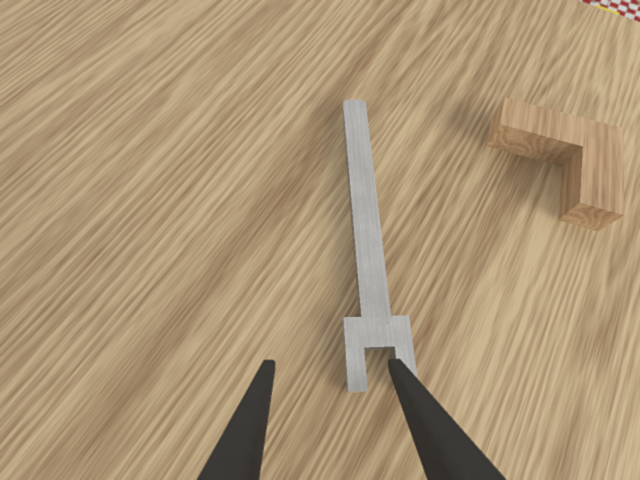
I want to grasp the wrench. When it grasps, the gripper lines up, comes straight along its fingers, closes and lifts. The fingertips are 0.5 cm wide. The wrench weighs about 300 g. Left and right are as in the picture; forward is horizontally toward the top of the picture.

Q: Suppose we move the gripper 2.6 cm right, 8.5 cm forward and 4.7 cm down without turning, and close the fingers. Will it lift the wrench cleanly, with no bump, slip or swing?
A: Yes.
